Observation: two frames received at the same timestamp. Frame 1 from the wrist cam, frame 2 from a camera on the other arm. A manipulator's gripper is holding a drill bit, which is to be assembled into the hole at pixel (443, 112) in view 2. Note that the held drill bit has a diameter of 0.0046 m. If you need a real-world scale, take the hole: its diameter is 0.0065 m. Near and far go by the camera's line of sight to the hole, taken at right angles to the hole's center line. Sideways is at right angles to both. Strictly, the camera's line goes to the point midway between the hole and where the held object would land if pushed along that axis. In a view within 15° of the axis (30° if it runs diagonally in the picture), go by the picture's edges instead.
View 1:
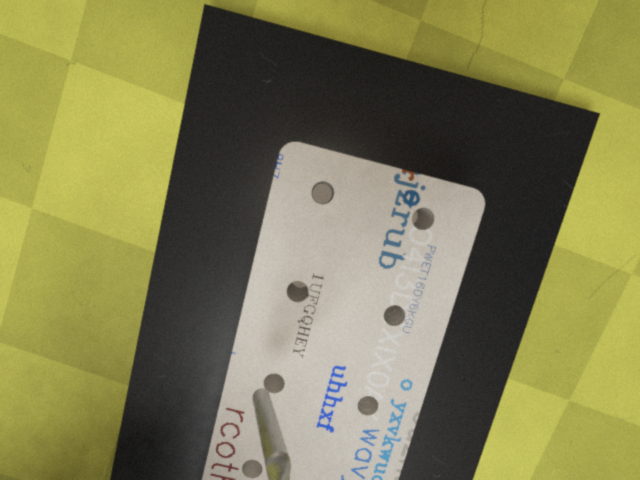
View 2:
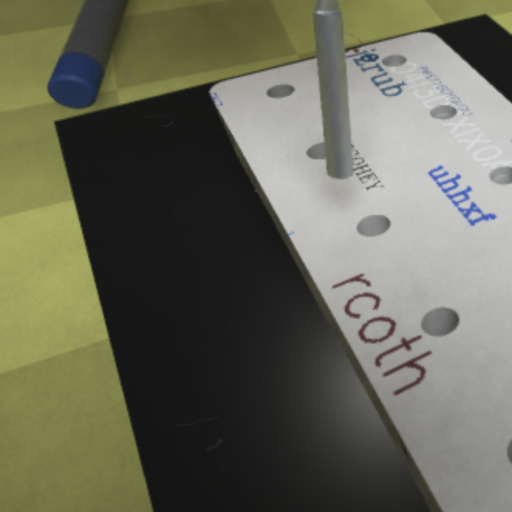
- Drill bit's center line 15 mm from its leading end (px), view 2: (334, 95)

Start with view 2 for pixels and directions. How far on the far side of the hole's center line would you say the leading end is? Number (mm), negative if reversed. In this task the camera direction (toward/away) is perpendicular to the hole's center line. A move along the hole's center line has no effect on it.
-34.7

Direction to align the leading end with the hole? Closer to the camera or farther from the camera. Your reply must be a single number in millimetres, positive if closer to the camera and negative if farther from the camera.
-34.7
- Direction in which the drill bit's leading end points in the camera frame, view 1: [-0.28, 0.02, 0.96]

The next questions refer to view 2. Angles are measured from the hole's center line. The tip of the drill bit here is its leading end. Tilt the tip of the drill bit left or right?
Right

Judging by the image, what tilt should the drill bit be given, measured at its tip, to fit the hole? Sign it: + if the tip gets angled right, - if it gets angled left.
10°
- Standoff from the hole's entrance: 11.8 mm
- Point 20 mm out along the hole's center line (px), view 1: (413, 345)
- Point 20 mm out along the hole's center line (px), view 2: (431, 35)
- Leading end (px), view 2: (340, 175)
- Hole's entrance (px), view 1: (394, 315)

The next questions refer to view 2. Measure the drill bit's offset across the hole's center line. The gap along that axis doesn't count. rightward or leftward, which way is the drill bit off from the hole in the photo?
leftward
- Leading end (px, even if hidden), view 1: (260, 396)
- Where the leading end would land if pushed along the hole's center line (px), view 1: (267, 372)
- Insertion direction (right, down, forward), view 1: [0.00, -0.12, 0.99]
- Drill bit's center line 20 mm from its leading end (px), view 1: (271, 437)

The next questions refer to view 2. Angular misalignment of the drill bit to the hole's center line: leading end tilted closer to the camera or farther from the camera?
Closer

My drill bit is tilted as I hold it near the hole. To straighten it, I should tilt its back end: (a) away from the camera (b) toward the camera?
b
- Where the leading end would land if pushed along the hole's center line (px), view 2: (355, 222)
